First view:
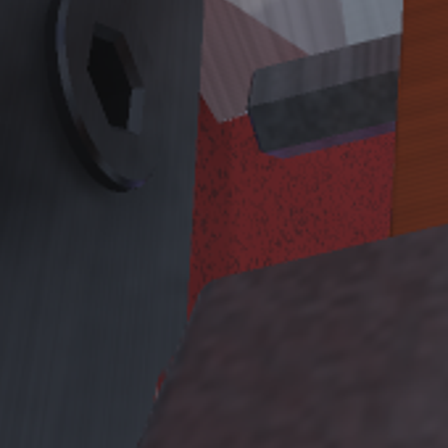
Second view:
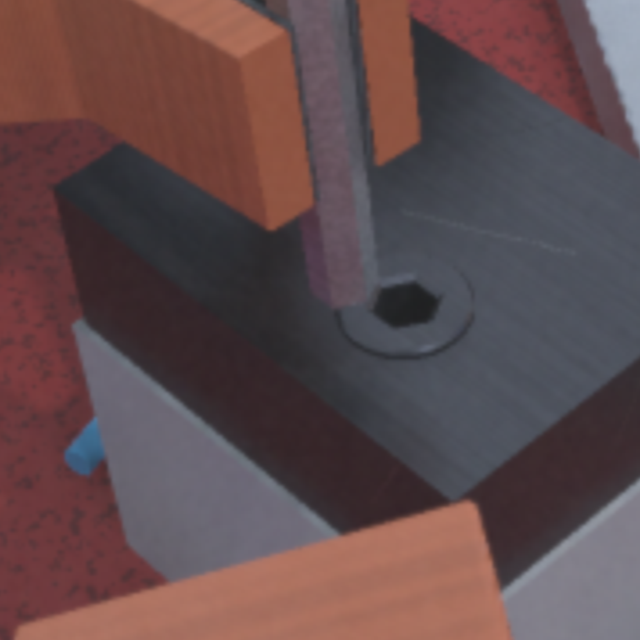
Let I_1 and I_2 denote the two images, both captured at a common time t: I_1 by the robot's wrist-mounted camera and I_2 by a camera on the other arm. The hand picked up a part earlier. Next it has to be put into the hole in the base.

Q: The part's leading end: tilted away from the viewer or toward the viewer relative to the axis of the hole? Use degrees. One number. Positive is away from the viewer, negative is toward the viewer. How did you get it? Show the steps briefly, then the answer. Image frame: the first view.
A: If it were straight, the part would be seen about 73° from end-on
It's seen about 68° from end-on
Its back end leans 73 - 68 = 5° toward the viewer, so its leading end points away from the viewer
Final answer: 5
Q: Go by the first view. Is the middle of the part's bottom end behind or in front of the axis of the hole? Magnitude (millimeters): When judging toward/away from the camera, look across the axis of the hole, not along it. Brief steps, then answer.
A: The first view: leading end at (263, 115), hole at (117, 79)
The second view: leading end at (345, 289), hole at (404, 300)
Let g be the gap along the axis, d the offset away from the first view's camera, and s the offset downward in the first view
s ≈ 5.9 mm
In the first view it looks 9.5 mm out along the axis: 0.92 g + 0.39 d - 0.01 s = 9.5
In the second view it looks 1.5 mm out along the axis: 0.7 g - 0.71 d + 0.05 s = 1.5
Solving: g = 7.8 mm, d = 6.0 mm
Final answer: Behind, 6.0 mm
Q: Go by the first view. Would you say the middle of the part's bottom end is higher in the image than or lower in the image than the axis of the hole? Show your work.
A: Leading end at (263, 115), hole at (117, 79)
Gap along the axis ≈ 7.8 mm
Pushed straight in, it lands at (168, 145)
Its miss has a component of 79.1 px toward the bottom of the picture
Scale that way ≈ 13.29 px/mm
Offset = 79.1 / 13.29 = 6.0 mm
Final answer: Lower
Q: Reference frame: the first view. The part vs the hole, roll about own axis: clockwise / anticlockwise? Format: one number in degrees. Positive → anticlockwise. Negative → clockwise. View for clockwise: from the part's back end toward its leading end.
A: -3
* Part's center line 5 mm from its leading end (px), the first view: (324, 100)
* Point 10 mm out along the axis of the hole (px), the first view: (246, 38)
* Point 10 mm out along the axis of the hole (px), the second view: (402, 234)
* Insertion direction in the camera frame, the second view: [0.05, 0.54, 0.84]
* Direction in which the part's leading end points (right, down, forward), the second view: [0.11, 0.61, 0.78]
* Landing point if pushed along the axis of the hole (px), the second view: (349, 339)
